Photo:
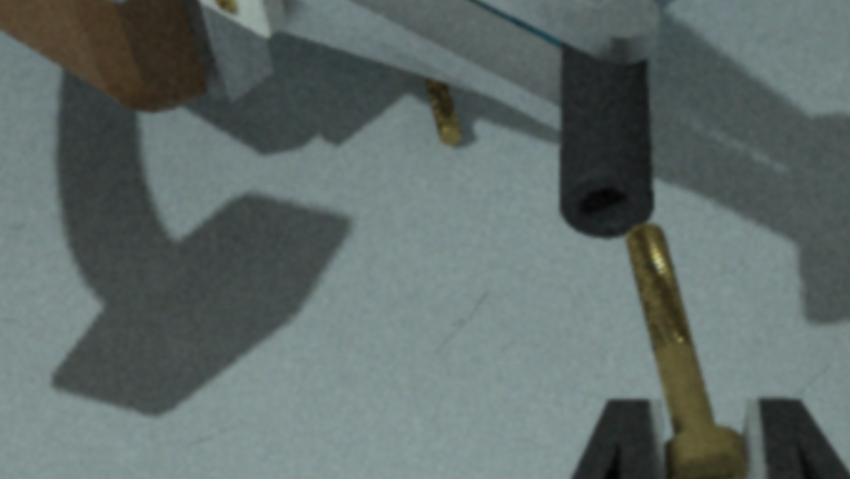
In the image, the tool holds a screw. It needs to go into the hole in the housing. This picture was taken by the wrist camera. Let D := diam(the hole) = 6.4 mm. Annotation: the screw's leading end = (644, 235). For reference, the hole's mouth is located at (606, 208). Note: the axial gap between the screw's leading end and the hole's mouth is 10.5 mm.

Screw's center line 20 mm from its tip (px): (679, 369)
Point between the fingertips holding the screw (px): (701, 425)
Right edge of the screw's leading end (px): (663, 232)
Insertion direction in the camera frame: [-0.02, -0.80, 0.61]
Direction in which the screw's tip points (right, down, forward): [-0.19, -0.81, 0.55]
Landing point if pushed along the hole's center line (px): (641, 175)
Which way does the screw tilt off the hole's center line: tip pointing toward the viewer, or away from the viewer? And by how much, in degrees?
3.4° toward
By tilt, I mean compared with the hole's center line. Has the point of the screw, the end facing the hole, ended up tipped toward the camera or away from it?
Toward the camera
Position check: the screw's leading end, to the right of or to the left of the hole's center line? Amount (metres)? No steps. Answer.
0.0046 m right
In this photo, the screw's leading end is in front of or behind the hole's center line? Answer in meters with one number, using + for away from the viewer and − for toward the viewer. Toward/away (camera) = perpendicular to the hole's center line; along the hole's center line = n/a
-0.0058
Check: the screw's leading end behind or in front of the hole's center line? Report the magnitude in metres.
0.0058 m in front
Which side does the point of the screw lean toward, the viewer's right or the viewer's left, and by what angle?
The viewer's left, 9.6°
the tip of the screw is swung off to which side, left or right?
left
